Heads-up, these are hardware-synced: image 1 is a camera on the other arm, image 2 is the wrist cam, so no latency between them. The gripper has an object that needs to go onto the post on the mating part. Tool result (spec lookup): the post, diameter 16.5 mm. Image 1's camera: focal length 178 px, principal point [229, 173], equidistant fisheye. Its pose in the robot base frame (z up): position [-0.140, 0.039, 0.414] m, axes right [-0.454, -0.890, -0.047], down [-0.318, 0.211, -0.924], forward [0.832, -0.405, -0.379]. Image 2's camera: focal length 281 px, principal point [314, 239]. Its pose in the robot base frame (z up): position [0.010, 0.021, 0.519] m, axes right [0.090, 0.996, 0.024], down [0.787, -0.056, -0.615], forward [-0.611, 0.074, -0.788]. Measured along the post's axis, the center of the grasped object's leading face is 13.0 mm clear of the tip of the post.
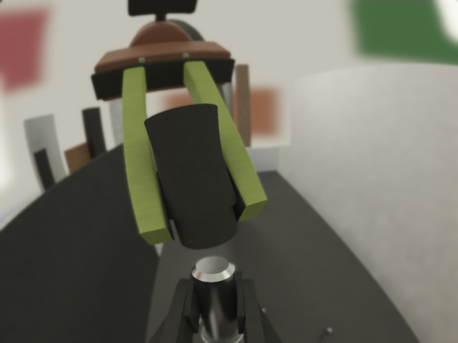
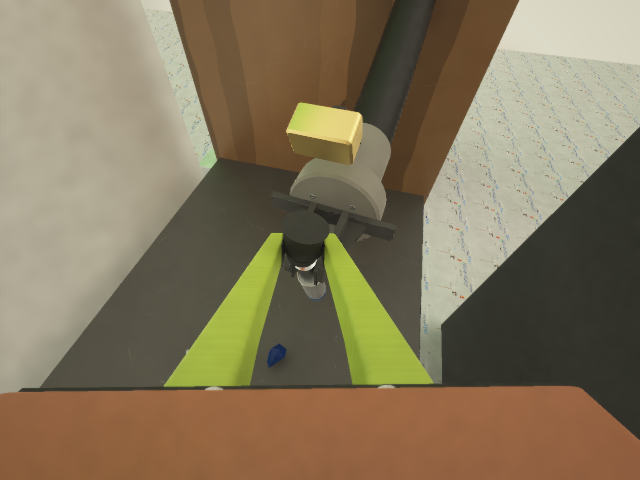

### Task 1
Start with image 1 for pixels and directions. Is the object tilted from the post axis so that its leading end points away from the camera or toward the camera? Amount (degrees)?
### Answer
away, 1°

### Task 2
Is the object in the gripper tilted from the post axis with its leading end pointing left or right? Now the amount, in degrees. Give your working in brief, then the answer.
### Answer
Leading end at [208, 234]
30 mm back along its center line: [187, 148]
If it were straight, that would be at [201, 146]
The difference has a component of 14.2 px left
At about 3.09 px/mm, that's 14.2 / 3.09 = 4.6 mm
Its rear end leans asin(4.6 / 30) = 9° that way, so its leading end points right
Answer: right, 9°
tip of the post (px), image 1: [212, 264]
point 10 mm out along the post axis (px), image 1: [209, 241]
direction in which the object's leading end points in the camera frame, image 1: [0.21, 0.97, 0.12]
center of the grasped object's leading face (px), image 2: [302, 252]
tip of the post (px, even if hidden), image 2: [304, 258]
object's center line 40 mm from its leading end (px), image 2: [305, 228]
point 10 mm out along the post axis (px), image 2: [302, 253]
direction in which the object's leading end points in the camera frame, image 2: [-0.08, 0.35, 0.93]
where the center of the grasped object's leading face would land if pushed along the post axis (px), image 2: [304, 258]
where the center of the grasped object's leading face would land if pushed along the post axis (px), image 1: [212, 264]
